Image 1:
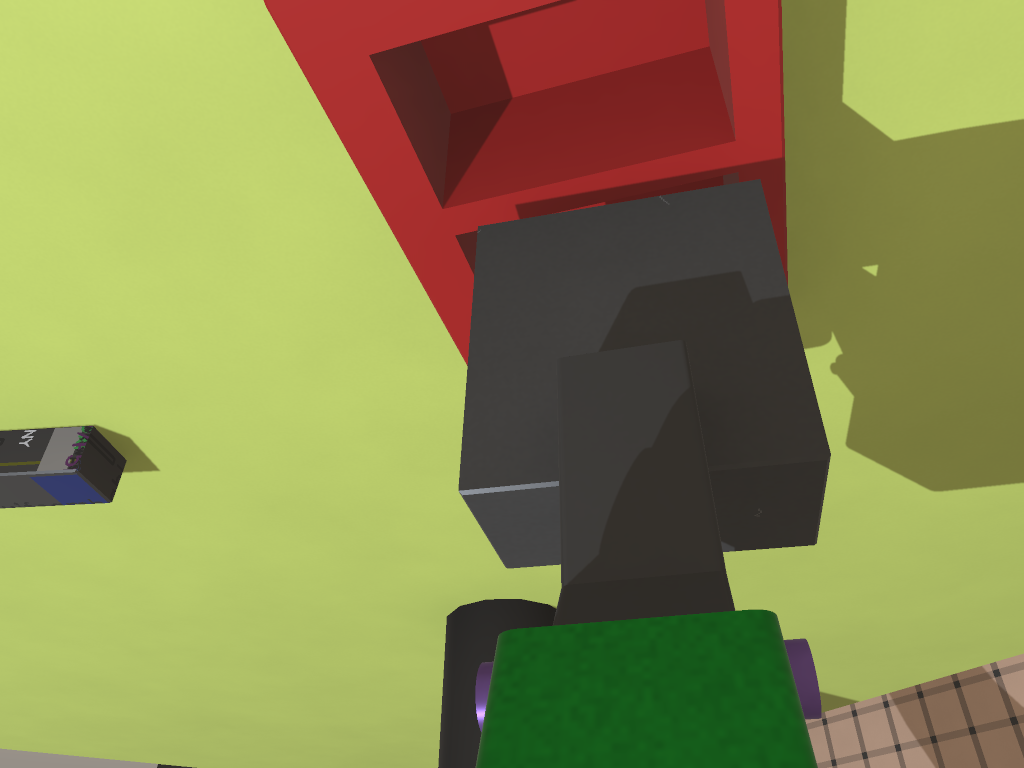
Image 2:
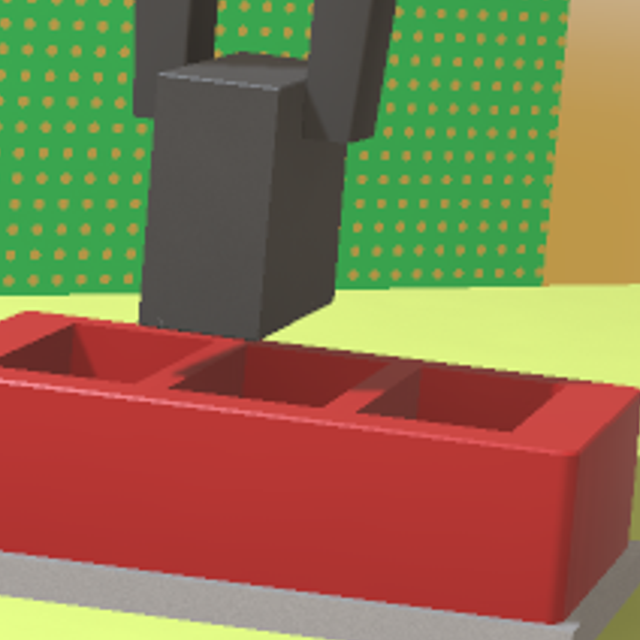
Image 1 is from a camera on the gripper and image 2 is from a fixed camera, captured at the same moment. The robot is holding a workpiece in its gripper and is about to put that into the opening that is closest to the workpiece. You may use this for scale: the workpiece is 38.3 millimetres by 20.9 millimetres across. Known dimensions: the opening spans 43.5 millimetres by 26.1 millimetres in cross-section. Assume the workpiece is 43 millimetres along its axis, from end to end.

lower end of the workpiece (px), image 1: [623, 256]
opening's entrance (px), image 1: [607, 264]
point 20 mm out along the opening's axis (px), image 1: [616, 360]
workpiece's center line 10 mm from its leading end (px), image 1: [627, 307]
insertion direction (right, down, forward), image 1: [0.00, -0.80, 0.60]
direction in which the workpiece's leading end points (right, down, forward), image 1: [0.02, -0.80, 0.60]
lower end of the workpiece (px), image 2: [238, 314]
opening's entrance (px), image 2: [282, 375]
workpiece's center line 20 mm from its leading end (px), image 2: [248, 199]
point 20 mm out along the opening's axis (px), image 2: [293, 259]
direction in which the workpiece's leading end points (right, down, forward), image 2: [-0.10, 0.99, 0.11]
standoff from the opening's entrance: 8.7 mm
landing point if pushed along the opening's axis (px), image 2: [234, 364]
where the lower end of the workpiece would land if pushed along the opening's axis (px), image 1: [618, 216]
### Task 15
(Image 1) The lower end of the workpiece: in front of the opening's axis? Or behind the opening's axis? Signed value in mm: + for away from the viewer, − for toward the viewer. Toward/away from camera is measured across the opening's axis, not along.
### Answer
-10.0
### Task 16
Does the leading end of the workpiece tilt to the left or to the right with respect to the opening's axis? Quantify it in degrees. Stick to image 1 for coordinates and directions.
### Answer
1° right
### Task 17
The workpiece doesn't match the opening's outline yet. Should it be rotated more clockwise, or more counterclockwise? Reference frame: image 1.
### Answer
It should be rotated more counterclockwise.
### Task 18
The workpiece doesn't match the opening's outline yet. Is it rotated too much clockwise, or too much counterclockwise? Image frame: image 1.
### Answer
It's rotated too much clockwise.
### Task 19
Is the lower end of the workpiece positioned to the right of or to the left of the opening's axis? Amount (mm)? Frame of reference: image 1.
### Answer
2.6 mm right
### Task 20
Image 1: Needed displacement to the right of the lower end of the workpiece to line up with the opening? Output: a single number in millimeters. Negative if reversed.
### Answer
-2.6
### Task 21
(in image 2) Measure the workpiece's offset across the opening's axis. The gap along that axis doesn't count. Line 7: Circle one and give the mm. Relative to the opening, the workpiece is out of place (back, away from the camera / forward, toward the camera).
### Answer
Back, away from the camera, 6.2 mm
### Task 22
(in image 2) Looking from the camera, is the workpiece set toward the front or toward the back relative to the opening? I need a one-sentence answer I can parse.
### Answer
It is set toward the back.
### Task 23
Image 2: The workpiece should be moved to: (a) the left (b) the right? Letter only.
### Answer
b
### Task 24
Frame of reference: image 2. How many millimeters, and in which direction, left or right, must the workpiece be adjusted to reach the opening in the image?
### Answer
8.3 mm, right
